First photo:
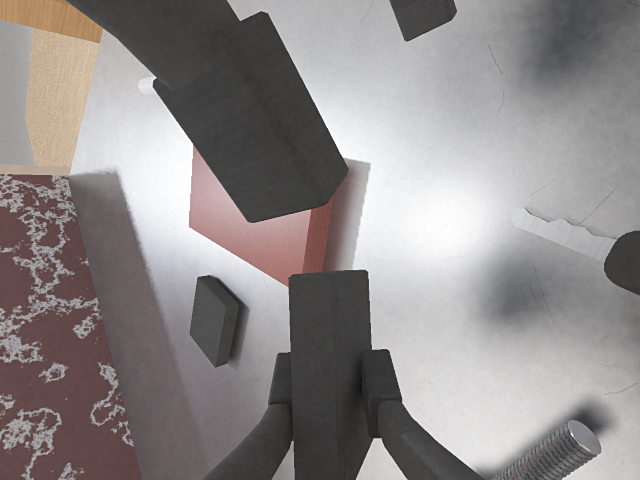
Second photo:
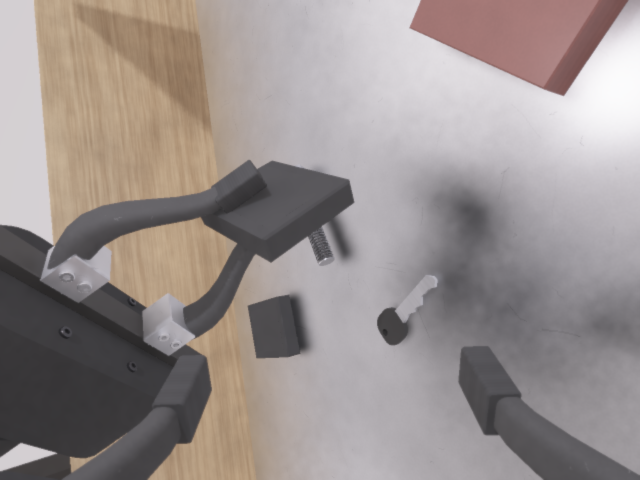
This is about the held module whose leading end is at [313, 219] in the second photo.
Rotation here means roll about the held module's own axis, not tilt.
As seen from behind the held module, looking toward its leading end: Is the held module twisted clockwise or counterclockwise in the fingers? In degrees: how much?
Counterclockwise, 17°

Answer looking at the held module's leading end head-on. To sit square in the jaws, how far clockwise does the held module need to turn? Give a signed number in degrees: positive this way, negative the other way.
-17

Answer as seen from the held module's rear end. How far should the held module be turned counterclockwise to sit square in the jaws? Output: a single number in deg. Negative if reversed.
-17
